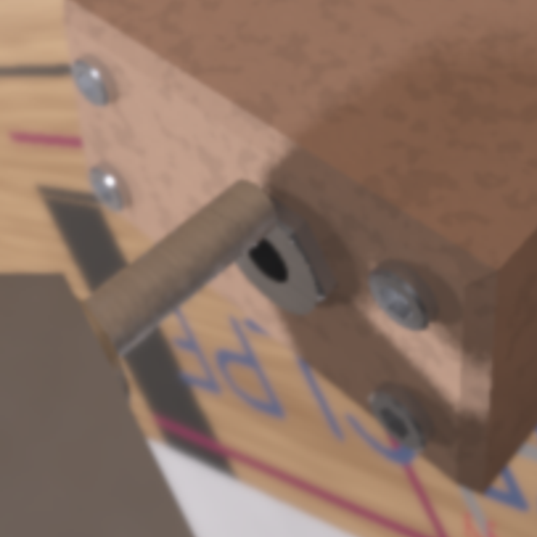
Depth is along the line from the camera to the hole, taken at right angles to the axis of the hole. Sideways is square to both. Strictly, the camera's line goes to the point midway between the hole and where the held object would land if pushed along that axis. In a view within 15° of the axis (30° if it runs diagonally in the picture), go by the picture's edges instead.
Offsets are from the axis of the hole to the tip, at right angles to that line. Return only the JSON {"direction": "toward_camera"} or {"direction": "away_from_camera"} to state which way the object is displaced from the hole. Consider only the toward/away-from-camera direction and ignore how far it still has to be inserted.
{"direction": "toward_camera"}
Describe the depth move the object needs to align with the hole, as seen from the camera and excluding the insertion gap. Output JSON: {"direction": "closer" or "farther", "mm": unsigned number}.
{"direction": "farther", "mm": 9.4}
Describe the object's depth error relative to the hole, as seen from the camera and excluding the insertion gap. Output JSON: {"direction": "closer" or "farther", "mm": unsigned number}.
{"direction": "closer", "mm": 9.4}
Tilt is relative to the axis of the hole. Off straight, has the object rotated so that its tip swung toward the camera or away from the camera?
Away from the camera
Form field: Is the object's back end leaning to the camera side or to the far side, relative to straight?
The back end leans 6° to the camera side.
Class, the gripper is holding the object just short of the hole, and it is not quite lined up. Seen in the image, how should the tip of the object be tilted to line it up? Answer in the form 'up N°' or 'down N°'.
up 2°
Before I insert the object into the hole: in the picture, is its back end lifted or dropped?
Lifted
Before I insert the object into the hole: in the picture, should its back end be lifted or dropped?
Dropped
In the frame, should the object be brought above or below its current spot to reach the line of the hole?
Below
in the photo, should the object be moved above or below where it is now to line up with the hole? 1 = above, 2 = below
2
